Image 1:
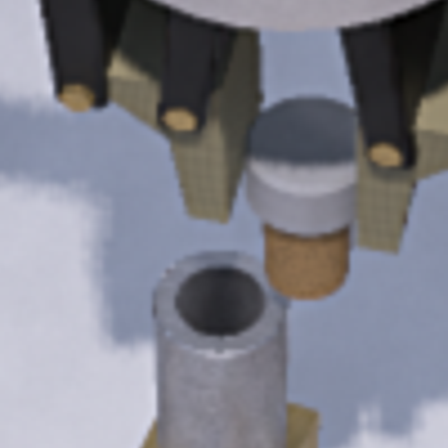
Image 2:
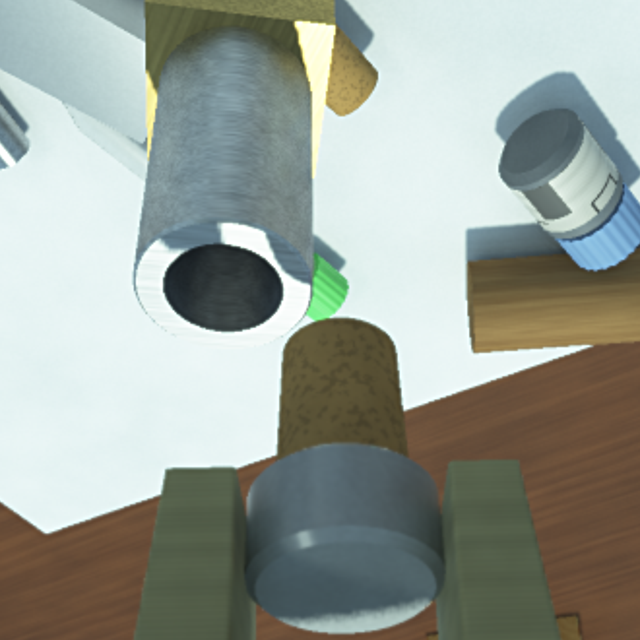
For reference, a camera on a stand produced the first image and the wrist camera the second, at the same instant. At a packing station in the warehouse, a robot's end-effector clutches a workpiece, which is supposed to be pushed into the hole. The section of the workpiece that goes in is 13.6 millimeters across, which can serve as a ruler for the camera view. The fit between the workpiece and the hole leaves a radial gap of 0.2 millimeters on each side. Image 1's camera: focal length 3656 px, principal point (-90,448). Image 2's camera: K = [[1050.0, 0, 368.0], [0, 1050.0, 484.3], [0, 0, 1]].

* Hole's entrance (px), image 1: (220,301)
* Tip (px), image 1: (306,267)
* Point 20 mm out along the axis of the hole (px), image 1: (219,218)
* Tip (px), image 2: (339,358)
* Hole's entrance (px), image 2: (223,290)
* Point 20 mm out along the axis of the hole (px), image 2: (215,423)
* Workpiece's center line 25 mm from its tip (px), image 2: (344,550)
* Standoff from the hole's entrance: 11.6 mm
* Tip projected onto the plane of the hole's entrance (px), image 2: (337,284)
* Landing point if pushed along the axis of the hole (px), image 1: (305,314)
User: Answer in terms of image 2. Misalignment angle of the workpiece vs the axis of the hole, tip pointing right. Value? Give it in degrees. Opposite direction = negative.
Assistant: 0
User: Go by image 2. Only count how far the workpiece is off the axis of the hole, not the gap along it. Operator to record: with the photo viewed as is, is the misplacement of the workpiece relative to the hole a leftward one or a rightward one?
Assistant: Rightward
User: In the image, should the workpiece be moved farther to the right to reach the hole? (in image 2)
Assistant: No
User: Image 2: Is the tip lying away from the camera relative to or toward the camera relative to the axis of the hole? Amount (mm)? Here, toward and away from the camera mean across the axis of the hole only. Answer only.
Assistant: Toward, 1.5 mm
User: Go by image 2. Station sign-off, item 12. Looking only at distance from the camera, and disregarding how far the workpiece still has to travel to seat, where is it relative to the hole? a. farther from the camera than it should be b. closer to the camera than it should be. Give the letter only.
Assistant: b
